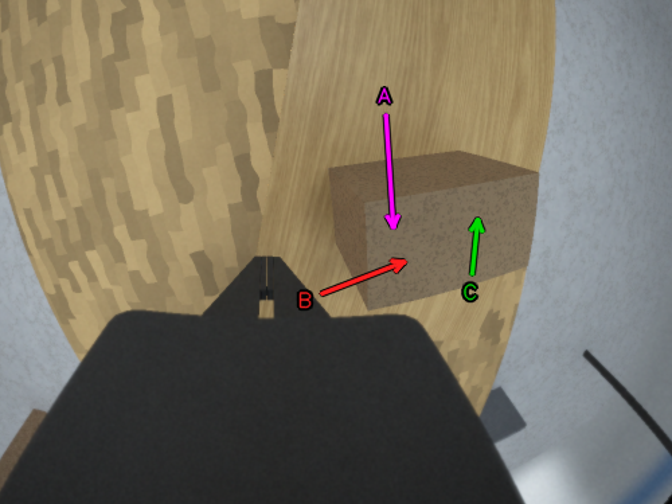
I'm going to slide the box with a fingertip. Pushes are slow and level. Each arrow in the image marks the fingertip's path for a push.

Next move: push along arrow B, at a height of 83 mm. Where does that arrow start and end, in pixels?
From [321, 293] to [403, 262]

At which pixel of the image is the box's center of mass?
[427, 214]

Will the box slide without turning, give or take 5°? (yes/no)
yes
